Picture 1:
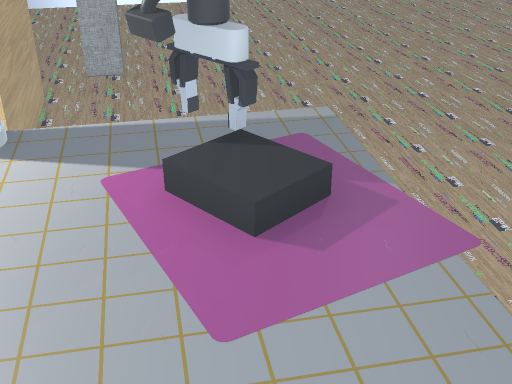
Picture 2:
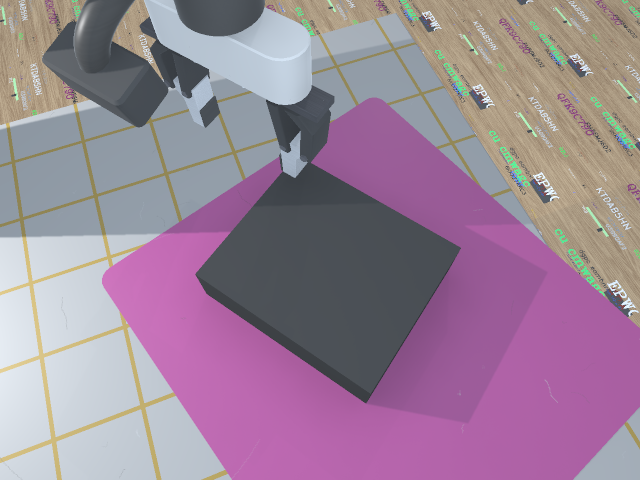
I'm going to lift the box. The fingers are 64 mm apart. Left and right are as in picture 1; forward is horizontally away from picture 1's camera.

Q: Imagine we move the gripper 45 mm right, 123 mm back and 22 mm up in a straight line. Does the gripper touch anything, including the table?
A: No.
